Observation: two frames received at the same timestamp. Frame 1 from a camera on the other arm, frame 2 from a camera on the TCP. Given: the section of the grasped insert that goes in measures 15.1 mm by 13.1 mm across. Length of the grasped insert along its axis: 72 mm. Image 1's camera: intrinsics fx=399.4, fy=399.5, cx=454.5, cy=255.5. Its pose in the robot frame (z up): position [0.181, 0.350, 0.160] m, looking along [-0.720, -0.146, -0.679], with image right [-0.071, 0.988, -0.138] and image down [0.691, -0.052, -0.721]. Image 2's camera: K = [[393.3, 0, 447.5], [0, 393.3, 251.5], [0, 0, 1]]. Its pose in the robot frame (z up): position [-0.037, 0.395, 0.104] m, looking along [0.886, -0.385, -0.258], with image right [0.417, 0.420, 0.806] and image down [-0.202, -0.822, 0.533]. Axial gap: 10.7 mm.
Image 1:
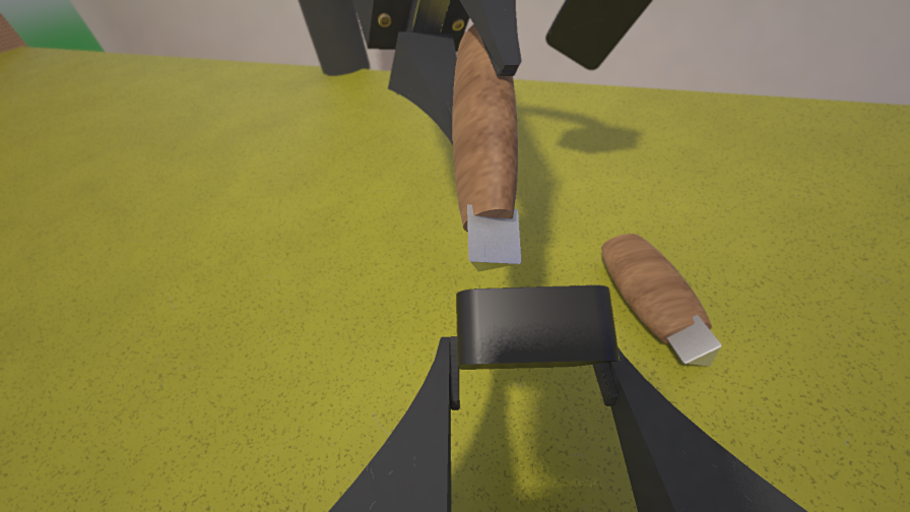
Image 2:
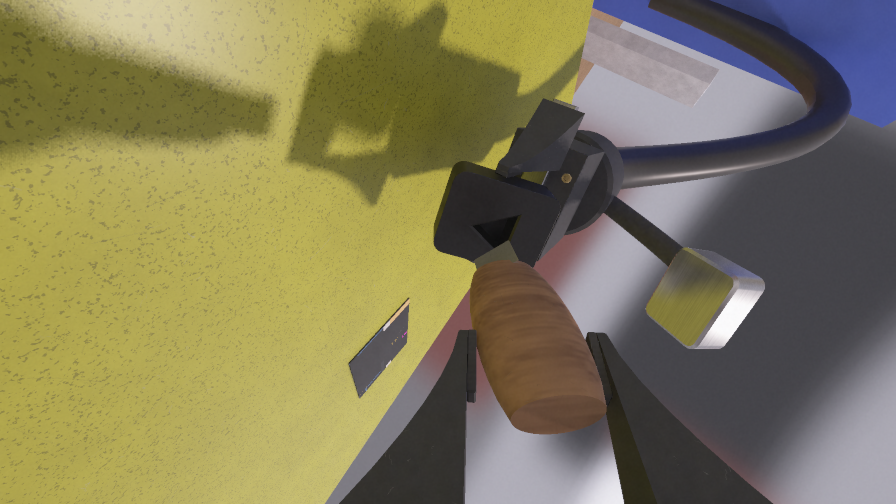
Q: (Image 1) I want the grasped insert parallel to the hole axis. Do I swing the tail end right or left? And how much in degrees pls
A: left, 0.5 deg

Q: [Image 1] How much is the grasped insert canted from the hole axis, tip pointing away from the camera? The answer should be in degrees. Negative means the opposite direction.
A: 3.5

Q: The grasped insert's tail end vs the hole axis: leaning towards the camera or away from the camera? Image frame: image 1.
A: towards

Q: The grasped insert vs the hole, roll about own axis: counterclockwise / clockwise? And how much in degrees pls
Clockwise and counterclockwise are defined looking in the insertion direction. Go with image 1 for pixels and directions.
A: counterclockwise, 19.7 deg

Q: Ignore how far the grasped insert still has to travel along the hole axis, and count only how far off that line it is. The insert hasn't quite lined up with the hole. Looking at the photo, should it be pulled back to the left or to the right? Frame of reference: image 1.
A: It should be pulled back to the right.

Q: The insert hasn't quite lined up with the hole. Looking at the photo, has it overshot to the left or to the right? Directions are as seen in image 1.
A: It has overshot to the left.
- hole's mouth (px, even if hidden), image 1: (511, 303)
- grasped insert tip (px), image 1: (489, 265)
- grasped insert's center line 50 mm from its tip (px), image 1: (482, 105)
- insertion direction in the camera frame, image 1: [0.02, 0.95, -0.30]
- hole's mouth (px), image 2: (497, 233)
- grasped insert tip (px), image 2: (496, 258)
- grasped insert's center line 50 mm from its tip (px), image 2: (531, 346)
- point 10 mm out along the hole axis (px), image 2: (501, 244)
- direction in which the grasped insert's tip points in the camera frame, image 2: [-0.08, -0.46, 0.88]
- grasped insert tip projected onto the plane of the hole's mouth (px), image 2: (492, 245)
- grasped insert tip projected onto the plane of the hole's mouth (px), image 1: (491, 304)
